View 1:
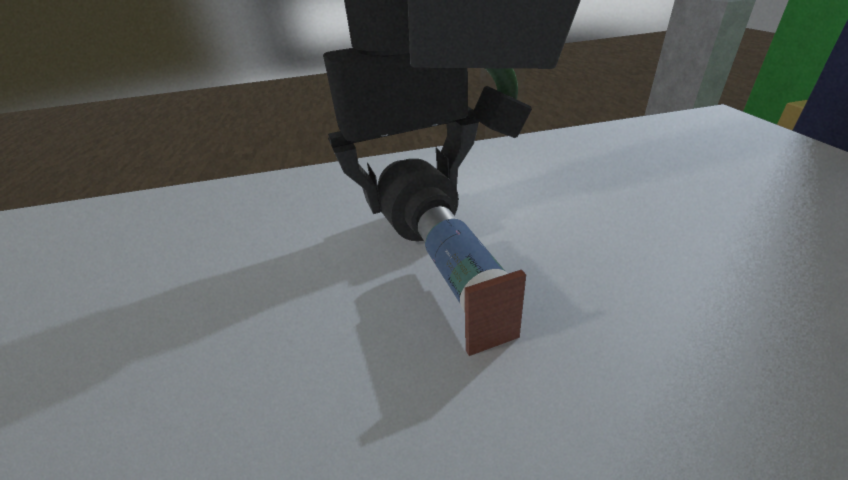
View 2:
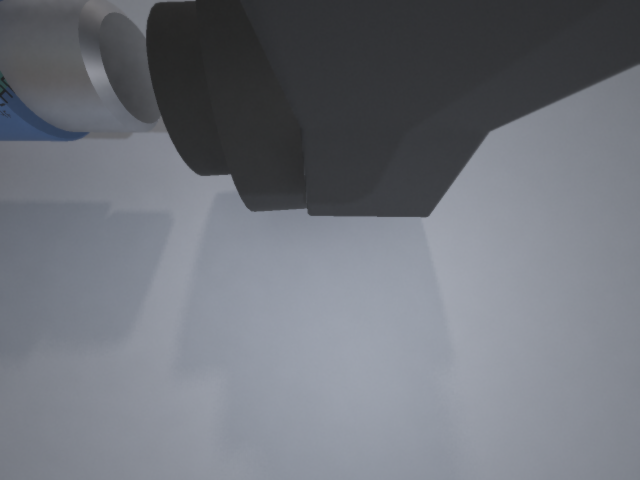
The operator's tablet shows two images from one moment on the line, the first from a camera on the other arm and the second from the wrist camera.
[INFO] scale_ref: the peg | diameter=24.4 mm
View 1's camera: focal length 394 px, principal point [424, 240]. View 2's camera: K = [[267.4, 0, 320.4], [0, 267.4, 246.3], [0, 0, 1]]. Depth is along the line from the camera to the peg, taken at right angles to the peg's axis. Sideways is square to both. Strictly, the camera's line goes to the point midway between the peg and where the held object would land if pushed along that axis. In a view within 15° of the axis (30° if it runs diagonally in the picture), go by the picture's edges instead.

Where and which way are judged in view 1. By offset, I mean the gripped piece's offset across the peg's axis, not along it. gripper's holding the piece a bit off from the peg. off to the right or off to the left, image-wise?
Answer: to the right
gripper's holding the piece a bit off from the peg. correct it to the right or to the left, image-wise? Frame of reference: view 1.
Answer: to the left
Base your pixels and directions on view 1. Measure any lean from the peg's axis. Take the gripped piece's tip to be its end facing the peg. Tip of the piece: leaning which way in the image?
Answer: Right
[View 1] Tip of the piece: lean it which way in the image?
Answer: Left
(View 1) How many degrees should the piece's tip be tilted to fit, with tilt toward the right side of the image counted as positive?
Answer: -5°
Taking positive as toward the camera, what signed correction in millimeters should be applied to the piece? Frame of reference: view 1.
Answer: +5.2 mm
